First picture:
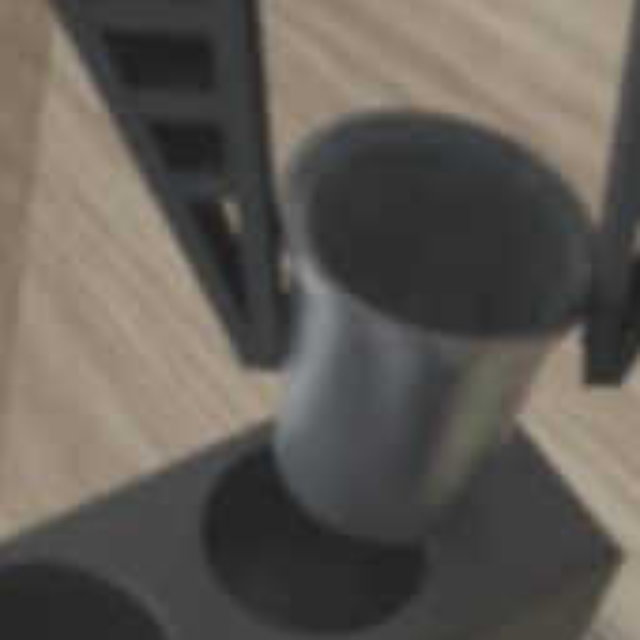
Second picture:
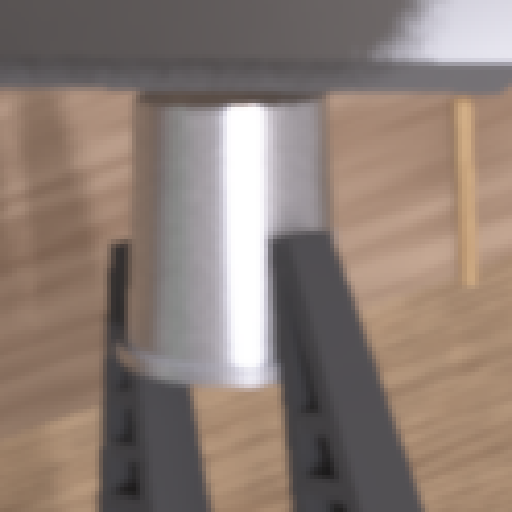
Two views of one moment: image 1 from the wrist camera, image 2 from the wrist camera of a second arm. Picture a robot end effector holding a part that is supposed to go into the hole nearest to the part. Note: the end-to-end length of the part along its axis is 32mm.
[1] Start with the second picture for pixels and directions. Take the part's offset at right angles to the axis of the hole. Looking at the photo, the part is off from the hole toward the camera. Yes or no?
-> No
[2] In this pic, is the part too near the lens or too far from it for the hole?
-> Too far
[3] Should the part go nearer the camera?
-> Yes
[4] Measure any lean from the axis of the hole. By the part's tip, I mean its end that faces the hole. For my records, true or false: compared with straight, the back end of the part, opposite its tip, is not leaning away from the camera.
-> False
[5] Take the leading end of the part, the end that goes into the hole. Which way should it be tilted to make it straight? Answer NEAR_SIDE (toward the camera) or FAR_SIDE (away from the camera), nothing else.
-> FAR_SIDE
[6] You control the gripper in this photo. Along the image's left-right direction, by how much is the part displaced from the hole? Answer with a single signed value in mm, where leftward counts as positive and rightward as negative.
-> -3 mm
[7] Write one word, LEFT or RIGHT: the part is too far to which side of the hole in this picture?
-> RIGHT
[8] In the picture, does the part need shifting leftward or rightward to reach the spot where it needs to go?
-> It needs shifting leftward.
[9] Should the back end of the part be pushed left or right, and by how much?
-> Left, 2°
